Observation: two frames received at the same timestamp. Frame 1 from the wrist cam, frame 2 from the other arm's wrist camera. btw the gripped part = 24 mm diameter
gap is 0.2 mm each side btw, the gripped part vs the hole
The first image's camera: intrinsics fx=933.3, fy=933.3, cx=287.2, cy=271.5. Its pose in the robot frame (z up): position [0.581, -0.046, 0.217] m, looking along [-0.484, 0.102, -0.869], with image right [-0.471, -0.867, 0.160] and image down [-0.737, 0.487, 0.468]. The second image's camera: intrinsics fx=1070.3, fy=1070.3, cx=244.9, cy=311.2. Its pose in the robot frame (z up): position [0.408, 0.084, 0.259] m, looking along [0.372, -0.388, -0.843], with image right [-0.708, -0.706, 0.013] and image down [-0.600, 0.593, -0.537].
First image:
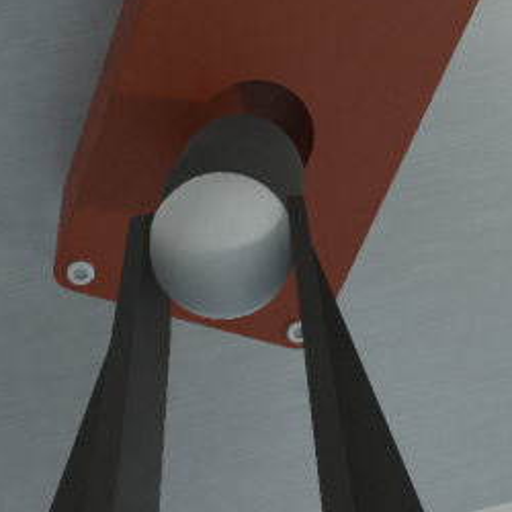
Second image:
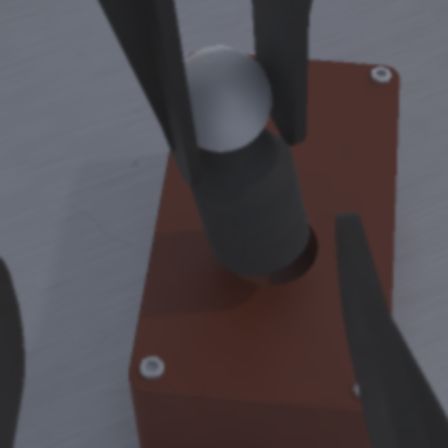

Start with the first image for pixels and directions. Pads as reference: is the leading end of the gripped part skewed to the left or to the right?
right

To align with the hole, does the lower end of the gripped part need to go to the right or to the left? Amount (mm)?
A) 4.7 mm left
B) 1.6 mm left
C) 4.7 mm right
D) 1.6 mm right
C

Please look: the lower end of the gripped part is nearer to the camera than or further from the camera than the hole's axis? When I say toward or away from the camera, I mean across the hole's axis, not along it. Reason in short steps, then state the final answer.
The first image: leading end at (241, 176), hole at (254, 139)
The second image: leading end at (260, 238), hole at (269, 245)
Let g be the gap along the axis, d the offset away from the first image's camera, and s the offset to the right in the first image
s ≈ -4.7 mm
In the first image it looks 5.7 mm out along the axis: 0.36 g + 0.93 d + 0.03 s = 5.7
In the second image it looks 1.5 mm out along the axis: 0.59 g - 0.65 d + 0.48 s = 1.5
Solving: g = 9.3 mm, d = 2.7 mm
Answer: further

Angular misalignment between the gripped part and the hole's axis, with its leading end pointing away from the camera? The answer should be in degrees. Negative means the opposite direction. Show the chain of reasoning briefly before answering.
Leading end at (241, 176)
50 mm back along its center line: (218, 258)
If it were straight, that would be at (281, 306)
The difference has a component of 60.6 px nearer to the camera
At about 6.05 px/mm, that's 60.6 / 6.05 = 10.0 mm
Its back end leans asin(10.0 / 50) = 12° that way, so its leading end points further from the camera
Answer: 12
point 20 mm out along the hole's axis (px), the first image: (268, 177)
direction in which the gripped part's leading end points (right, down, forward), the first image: [0.02, -0.33, 0.94]
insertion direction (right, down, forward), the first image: [-0.16, -0.47, 0.87]
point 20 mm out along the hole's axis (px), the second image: (272, 195)
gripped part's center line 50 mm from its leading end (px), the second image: (214, 77)
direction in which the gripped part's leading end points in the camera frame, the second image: [0.20, 0.61, 0.77]
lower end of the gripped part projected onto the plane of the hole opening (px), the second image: (259, 260)
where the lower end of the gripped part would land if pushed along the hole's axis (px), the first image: (236, 158)

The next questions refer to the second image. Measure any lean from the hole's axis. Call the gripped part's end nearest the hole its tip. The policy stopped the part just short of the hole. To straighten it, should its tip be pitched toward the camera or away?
Its tip should be pitched away from the camera.

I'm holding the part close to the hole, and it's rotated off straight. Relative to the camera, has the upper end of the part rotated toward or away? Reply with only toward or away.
away
